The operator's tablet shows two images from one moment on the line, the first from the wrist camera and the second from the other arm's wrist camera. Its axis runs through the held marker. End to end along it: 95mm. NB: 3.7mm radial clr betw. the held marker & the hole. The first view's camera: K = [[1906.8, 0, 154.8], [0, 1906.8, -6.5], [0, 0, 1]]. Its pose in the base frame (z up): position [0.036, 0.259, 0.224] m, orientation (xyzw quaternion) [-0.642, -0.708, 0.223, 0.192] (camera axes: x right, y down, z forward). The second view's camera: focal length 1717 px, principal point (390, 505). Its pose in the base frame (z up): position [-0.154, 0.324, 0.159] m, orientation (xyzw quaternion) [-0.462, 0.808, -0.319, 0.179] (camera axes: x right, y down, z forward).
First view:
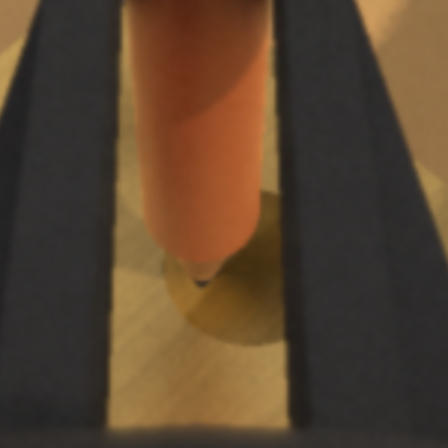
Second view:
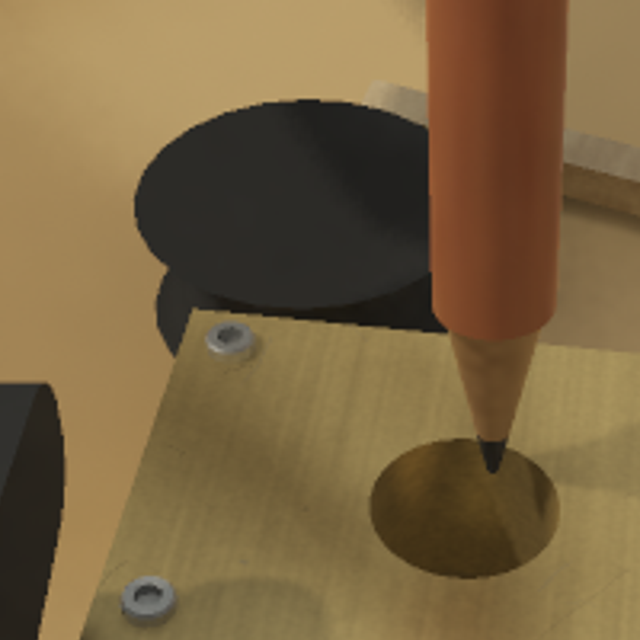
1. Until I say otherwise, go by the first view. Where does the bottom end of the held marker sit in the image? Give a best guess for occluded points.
(201, 283)
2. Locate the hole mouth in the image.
(250, 265)
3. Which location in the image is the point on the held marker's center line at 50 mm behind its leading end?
(198, 73)
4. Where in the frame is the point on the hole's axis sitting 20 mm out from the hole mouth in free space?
(255, 177)
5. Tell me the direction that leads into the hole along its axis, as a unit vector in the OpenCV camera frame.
[0.01, 0.56, 0.83]
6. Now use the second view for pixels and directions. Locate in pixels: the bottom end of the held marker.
(492, 469)
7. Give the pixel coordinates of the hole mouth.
(464, 506)
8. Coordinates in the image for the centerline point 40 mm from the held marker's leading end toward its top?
(496, 121)
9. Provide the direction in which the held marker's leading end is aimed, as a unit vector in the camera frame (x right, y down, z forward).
[0.03, 0.73, 0.68]
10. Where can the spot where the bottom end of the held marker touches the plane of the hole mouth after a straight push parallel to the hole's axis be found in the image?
(492, 470)
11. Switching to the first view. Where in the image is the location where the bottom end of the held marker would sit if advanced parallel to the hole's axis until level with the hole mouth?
(201, 284)
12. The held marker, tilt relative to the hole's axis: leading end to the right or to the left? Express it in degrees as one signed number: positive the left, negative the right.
-0.5
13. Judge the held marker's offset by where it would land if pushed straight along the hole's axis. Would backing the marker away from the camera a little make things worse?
No
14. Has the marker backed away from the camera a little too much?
No
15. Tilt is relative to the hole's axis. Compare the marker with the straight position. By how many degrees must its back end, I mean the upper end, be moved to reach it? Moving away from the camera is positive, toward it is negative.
+4.6°
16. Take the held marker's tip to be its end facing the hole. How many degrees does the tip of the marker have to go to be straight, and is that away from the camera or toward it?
4.6°, toward the camera
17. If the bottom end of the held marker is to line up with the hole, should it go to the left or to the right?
Right
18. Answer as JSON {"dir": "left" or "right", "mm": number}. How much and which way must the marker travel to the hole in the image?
{"dir": "right", "mm": 5}
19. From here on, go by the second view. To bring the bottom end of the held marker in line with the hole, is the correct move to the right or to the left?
Left
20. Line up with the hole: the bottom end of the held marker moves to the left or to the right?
Left
